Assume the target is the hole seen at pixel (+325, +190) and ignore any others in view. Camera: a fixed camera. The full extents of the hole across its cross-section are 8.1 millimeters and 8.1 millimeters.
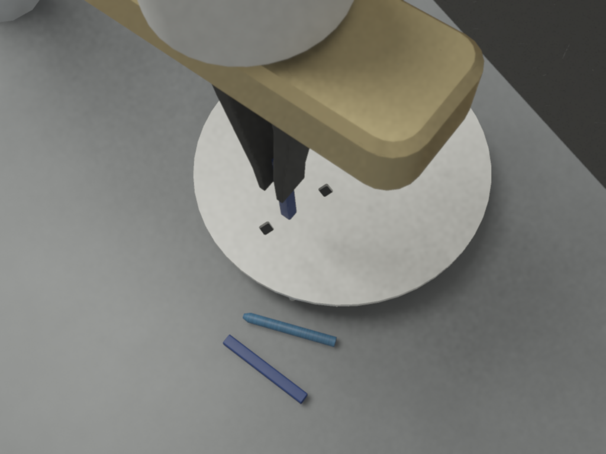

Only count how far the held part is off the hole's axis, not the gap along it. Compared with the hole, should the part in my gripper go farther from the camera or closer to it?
It should go farther from the camera.

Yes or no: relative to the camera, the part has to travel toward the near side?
No

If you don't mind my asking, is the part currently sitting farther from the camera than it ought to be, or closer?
closer

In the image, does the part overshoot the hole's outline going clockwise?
No.

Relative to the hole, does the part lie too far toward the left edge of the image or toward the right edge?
It lies too far toward the left edge.

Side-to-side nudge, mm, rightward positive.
24.5 mm

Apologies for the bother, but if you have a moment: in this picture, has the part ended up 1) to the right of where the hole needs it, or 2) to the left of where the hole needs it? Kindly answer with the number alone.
2
